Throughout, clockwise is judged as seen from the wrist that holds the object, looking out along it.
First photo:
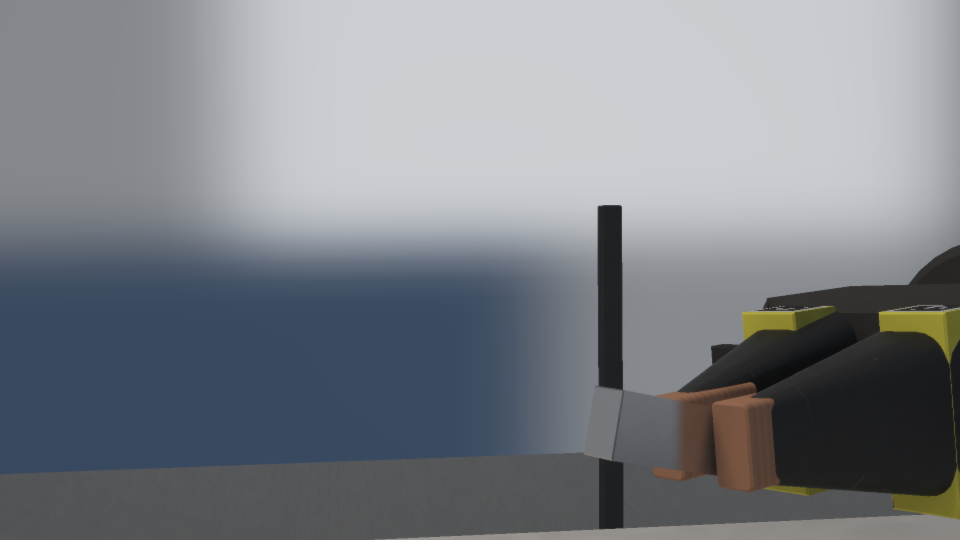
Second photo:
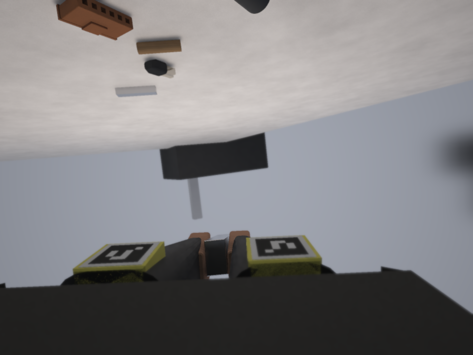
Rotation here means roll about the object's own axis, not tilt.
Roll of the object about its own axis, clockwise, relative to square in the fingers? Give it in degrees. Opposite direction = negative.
-3
